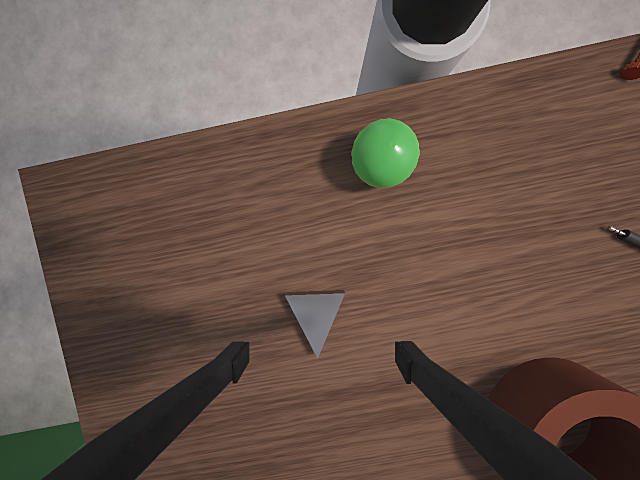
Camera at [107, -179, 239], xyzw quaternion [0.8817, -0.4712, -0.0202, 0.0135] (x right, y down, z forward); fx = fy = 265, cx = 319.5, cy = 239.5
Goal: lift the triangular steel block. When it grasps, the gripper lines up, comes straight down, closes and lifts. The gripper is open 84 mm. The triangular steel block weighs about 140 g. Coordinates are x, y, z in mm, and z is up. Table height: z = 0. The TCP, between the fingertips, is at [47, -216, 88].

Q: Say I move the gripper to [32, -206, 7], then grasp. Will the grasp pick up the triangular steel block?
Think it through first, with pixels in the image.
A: Open fingertips: [257, 316] and [352, 316]
Their height above the table: 7 mm
Way in: clear.
The fingers overlap it by 5 mm from their tips.
Width at the pads: 37 mm
Once gripped, the pads press on it about 25° from head-on.
Weight: about 140 g
Center of mass: [316, 313], 2 mm horizontally from the middle of where it's gripped
The pads can hold that.
Answer: Yes.

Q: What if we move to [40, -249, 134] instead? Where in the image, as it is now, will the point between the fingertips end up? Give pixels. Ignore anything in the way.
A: [377, 462]

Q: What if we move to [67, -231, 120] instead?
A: [372, 366]

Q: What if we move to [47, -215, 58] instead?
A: [320, 330]

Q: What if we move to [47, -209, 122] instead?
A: [307, 376]
